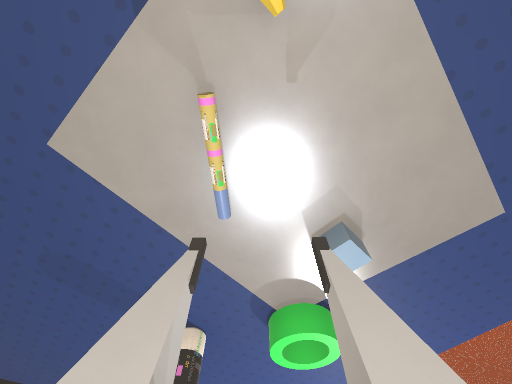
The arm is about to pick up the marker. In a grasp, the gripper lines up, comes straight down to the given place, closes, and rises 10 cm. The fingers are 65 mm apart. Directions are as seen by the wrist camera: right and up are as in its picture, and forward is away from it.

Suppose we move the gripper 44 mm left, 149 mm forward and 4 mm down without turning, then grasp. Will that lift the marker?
No
